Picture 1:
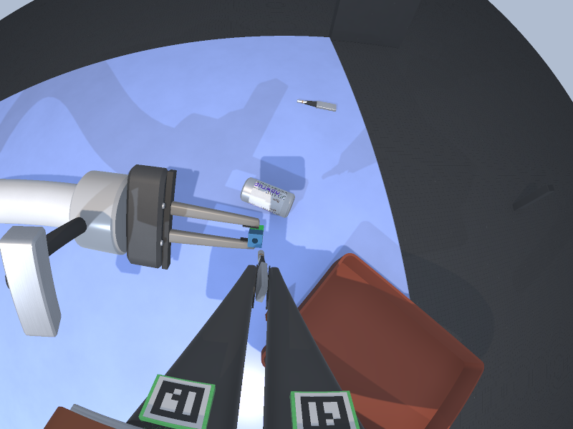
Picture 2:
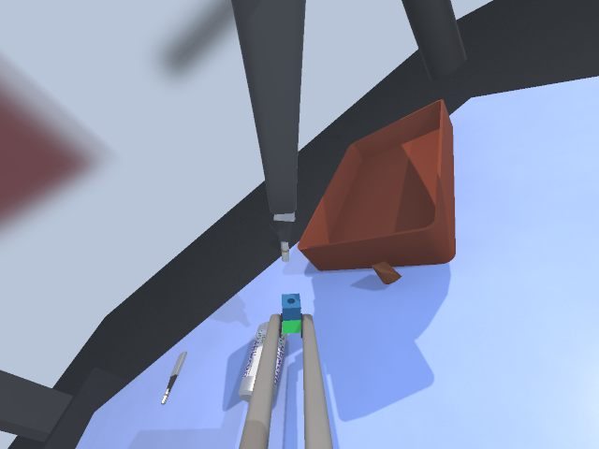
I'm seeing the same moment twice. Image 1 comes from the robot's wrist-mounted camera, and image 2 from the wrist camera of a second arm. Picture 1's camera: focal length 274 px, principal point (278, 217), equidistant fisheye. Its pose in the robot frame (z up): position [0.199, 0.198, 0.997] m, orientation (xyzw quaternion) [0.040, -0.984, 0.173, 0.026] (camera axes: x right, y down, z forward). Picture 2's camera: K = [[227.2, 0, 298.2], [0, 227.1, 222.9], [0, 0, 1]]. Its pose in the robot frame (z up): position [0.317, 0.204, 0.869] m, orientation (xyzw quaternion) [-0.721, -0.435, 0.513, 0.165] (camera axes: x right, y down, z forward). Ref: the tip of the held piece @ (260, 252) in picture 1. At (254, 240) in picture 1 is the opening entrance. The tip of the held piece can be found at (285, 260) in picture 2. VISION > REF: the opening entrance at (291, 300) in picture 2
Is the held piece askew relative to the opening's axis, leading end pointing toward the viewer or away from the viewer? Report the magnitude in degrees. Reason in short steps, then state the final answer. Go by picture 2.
If it were straight, the held piece would be seen about 53° from end-on
It's seen about 57° from end-on
Its back end leans 57 - 53 = 4° away from the viewer, so its leading end points toward the viewer
So: 4° toward
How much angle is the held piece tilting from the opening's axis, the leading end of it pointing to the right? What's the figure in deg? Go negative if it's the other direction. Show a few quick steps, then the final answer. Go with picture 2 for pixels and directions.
Leading end at (285, 260)
20 mm back along its center line: (284, 231)
If it were straight, that would be at (285, 232)
The difference has a component of 0.2 px to the left
At about 1.72 px/mm, that's 0.2 / 1.72 = 0.1 mm
Its back end leans asin(0.1 / 20) = 0° that way
So: 0
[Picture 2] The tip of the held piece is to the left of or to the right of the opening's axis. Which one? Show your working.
Leading end at (285, 260), opening at (291, 300)
Gap along the axis ≈ 28.0 mm
Pushed straight in, it lands at (286, 293)
Its miss has a component of 4.8 px to the left
Scale that way ≈ 1.51 px/mm
Offset = 4.8 / 1.51 = 3.2 mm
So: left
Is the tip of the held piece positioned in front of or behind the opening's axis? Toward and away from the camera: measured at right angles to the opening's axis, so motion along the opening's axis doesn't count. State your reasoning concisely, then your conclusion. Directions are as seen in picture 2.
Picture 2: leading end at (285, 260), opening at (291, 300)
Picture 1: leading end at (260, 252), opening at (254, 240)
Let g be the gap along the axis, d the offset away from picture 2's camera, and s the offset to the right in picture 2
s ≈ -3.2 mm
In picture 2 it looks 23.8 mm out along the axis: 0.69 g + 0.72 d + 0.01 s = 23.8
In picture 1 it looks 5.9 mm across the axis (right is positive): 1.0 d + 0.06 s = 5.9
Solving: g = 28.2 mm, d = 6.1 mm
So: behind
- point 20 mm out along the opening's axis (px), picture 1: (253, 250)
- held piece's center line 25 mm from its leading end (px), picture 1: (261, 268)
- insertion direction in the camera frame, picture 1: [-0.01, -0.30, 0.95]
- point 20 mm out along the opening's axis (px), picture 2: (290, 276)
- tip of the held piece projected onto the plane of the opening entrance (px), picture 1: (262, 238)
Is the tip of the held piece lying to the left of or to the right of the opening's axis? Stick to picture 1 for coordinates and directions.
right
